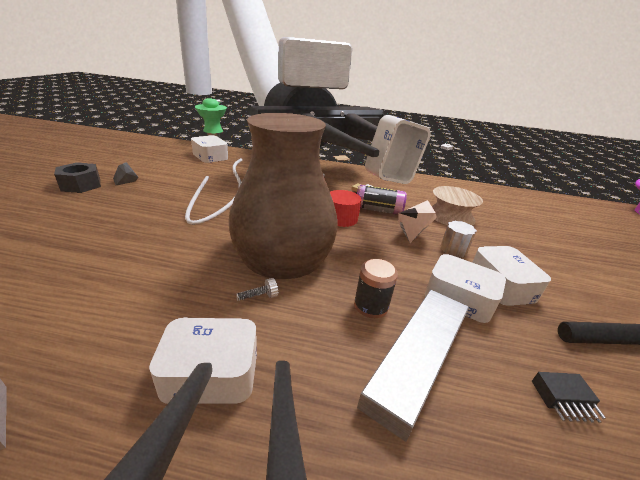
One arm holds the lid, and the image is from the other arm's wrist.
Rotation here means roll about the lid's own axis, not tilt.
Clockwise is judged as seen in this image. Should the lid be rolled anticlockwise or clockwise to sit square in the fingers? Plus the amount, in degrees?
anticlockwise, 14 deg
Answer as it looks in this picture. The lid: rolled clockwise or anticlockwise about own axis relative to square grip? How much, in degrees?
clockwise, 14 deg
